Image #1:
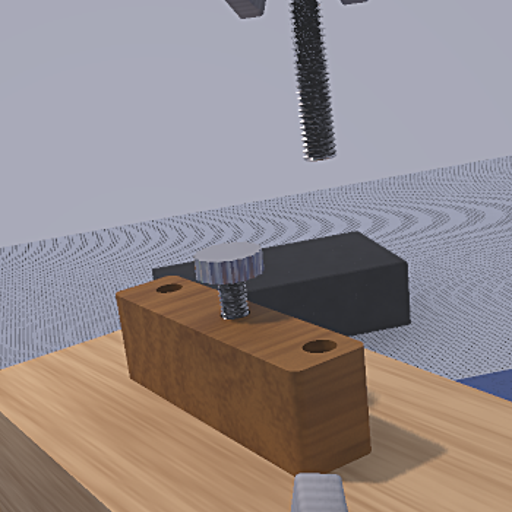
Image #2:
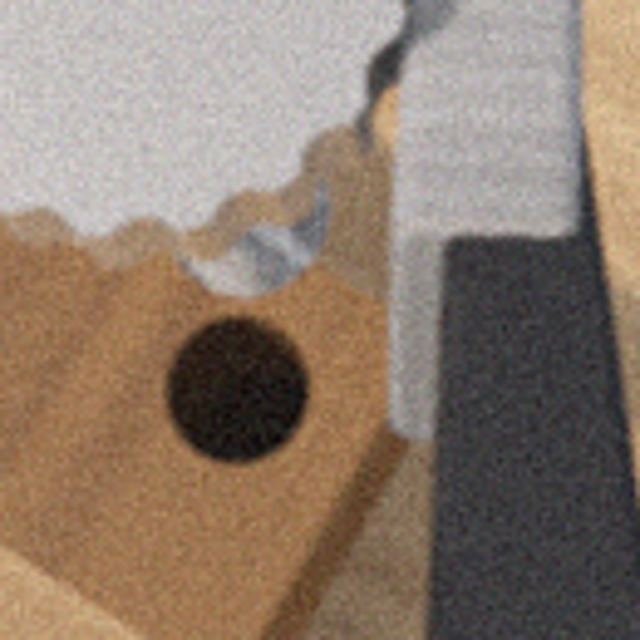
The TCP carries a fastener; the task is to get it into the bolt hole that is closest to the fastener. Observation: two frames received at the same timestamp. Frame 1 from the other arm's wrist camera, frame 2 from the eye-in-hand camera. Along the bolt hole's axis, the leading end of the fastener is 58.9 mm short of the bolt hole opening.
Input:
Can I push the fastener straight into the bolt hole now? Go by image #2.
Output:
Not yet. Move the fastener 4.4 mm left and 2.7 mm down in the image. Then push it straight in.
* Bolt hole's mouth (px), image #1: [319, 346]
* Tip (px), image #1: [320, 157]
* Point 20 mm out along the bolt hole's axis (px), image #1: [314, 286]
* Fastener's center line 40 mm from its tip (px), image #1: [305, 14]
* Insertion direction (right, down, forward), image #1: [0.15, 0.92, 0.35]
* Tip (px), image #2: [247, 213]
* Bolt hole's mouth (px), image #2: [237, 389]
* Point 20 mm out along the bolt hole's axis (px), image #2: [218, 352]
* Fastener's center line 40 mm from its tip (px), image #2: [177, 53]
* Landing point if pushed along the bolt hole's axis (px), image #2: [297, 352]
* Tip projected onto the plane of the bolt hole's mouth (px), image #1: [335, 343]
